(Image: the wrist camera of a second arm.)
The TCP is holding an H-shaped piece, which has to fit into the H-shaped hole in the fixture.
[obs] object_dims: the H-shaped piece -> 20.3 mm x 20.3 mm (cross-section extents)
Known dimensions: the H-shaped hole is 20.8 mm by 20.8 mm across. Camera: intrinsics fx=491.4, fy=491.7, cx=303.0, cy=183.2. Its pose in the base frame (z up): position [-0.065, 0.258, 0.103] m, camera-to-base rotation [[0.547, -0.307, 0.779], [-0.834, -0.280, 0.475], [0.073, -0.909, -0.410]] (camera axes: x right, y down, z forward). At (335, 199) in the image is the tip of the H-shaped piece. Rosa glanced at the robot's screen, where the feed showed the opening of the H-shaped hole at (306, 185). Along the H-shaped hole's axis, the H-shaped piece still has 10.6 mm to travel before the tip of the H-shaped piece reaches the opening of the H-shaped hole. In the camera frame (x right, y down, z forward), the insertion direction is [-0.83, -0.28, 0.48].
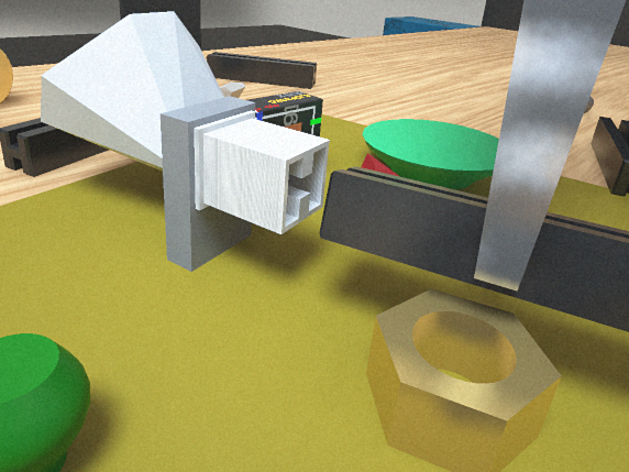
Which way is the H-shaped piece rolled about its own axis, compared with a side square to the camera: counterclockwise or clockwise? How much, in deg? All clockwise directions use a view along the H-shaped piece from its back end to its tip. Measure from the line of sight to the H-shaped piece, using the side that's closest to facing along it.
counterclockwise, 12.1°
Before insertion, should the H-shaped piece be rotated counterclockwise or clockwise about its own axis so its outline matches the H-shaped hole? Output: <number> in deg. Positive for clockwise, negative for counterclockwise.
-14.9
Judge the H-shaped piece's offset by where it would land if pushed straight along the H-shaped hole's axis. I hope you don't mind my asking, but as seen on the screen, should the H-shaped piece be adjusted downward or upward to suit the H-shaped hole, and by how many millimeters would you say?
Upward, 1.1 mm
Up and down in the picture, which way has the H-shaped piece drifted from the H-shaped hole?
Down
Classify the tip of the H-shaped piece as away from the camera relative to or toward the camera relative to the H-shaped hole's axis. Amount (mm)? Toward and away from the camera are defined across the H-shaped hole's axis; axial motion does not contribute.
away, 1.2 mm
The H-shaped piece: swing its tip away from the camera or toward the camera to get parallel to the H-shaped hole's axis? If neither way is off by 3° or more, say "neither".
away
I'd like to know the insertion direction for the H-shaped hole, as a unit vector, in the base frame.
[0.00, 1.00, 0.00]
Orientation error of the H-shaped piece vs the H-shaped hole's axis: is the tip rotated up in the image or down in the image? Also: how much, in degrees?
down, 3.6°
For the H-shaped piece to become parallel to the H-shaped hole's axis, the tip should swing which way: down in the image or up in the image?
up
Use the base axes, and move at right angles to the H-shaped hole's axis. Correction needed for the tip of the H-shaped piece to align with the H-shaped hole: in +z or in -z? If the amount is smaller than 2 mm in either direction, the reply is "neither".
neither
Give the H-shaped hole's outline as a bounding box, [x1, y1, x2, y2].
[285, 146, 325, 226]
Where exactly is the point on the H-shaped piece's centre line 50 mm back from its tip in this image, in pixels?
(506, 245)
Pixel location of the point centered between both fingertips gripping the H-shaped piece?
(498, 269)
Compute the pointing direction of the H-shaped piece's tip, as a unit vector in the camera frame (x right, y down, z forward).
[-0.90, -0.24, 0.38]
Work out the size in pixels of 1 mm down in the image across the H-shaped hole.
3.2
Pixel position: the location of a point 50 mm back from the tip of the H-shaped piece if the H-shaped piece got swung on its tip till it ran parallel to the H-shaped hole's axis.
(502, 256)
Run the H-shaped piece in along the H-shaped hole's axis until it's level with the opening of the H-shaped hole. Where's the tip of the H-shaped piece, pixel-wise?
(306, 189)
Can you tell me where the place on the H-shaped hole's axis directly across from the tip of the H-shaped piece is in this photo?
(335, 195)
